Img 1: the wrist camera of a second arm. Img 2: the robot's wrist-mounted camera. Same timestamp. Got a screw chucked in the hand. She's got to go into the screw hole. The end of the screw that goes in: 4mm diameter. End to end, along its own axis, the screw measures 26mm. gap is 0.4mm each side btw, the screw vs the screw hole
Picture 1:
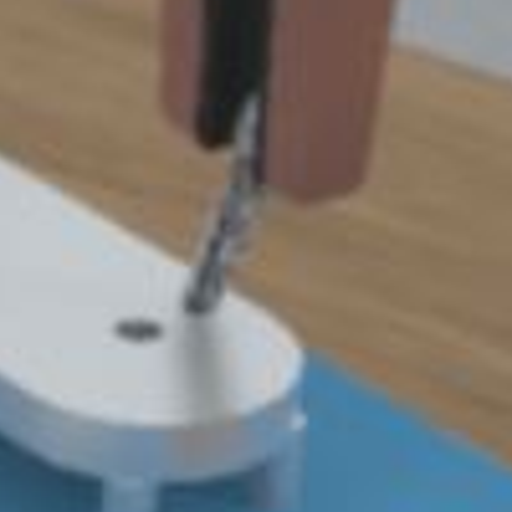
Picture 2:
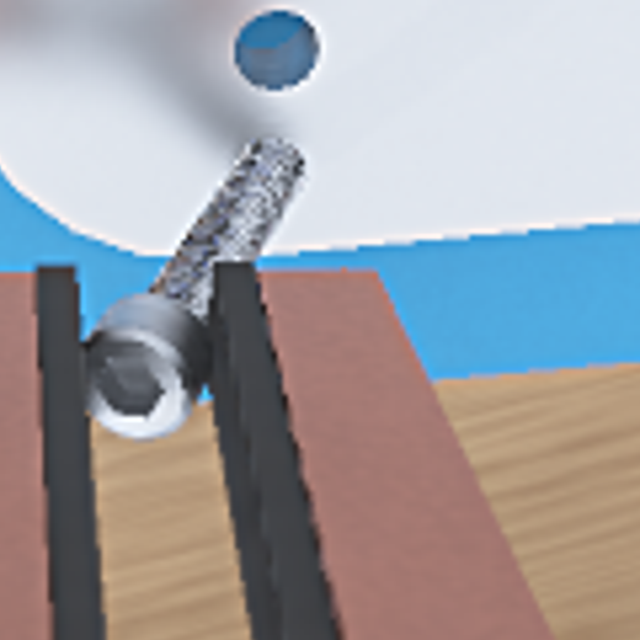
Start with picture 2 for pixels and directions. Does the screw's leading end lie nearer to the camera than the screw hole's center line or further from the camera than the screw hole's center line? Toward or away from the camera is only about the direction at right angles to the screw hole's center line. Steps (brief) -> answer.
Picture 2: leading end at [274, 167], screw hole at [276, 50]
Picture 1: leading end at [197, 307], screw hole at [138, 330]
Let g be the gap along the axis, d the offset away from picture 2's camera, and s the offset to the right in picture 2
s ≈ -1.9 mm
In picture 2 it looks 6.4 mm out along the axis: 0.4 g + 0.92 d + 0.02 s = 6.4
In picture 1 it looks 2.6 mm out along the axis: 0.89 g + 0.36 d + 0.28 s = 2.6
Solving: g = 0.8 mm, d = 6.6 mm
Answer: further
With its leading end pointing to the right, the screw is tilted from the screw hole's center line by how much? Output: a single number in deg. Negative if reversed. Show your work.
Leading end at [274, 167]
20 mm back along its center line: [168, 328]
If it were straight, that would be at [320, 339]
The difference has a component of 143.5 px to the left
At about 20.08 px/mm, that's 143.5 / 20.08 = 7.1 mm
Its back end leans asin(7.1 / 20) = 21° that way, so its leading end points to the right
Answer: 21
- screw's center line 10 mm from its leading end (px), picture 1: [226, 236]
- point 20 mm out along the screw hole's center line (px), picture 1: [150, 139]
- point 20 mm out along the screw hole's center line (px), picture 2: [324, 206]
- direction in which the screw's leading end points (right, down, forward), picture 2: [0.37, -0.41, 0.83]
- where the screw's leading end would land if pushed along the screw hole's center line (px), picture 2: [272, 161]
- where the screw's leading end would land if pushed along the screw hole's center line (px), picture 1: [196, 314]
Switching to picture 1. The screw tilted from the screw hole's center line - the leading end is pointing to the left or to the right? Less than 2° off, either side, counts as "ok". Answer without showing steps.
left
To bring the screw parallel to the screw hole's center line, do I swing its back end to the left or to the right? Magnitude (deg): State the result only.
13° left
